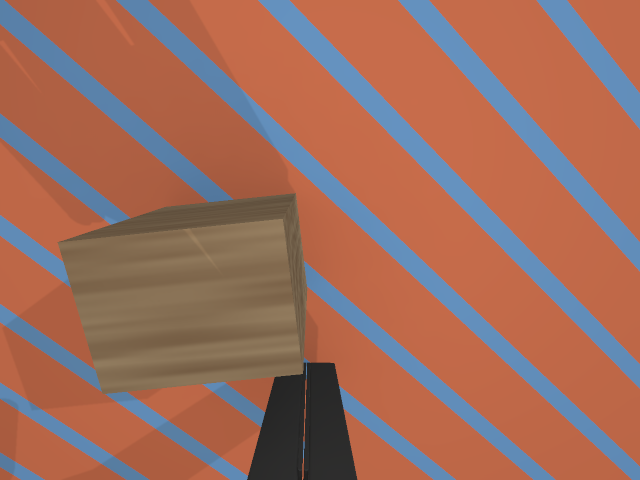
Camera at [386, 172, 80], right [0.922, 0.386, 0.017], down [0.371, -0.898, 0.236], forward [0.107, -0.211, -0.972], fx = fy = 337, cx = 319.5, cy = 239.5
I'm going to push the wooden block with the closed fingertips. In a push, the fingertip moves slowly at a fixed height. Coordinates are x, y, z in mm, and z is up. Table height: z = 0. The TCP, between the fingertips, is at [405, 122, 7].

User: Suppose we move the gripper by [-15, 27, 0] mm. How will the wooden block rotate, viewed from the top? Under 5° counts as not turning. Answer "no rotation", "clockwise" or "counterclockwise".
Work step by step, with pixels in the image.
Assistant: The push goes from [306, 381] to [290, 261].
In the image, it goes mostly up.
The center of mass is at [219, 272]. Projected to the push's height, it's at [232, 257].
The push's line passes right of the center of mass.
Pushing up, right of the center of mass, turns it counterclockwise.
Answer: counterclockwise
